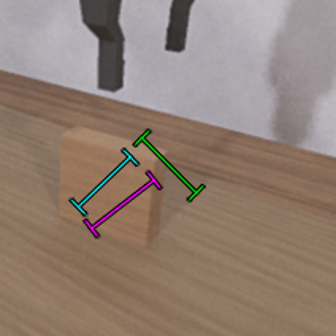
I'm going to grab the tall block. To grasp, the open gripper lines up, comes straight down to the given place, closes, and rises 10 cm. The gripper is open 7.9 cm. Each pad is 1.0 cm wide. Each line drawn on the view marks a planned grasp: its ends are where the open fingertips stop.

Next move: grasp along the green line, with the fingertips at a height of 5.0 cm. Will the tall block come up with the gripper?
No
